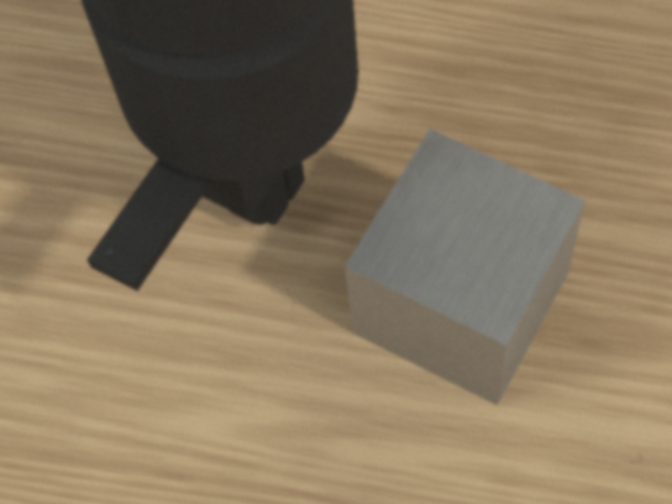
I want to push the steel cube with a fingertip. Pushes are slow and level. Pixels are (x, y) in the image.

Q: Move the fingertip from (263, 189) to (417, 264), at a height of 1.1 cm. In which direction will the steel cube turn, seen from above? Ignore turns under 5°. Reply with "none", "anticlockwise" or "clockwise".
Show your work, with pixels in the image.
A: In the image, it goes mostly right.
The center of mass is at (464, 269). Projected to the push's height, it's at (462, 288).
The push's line passes through the center of mass.
Pushing right, through the center of mass, slides it with almost no turn.
Answer: none
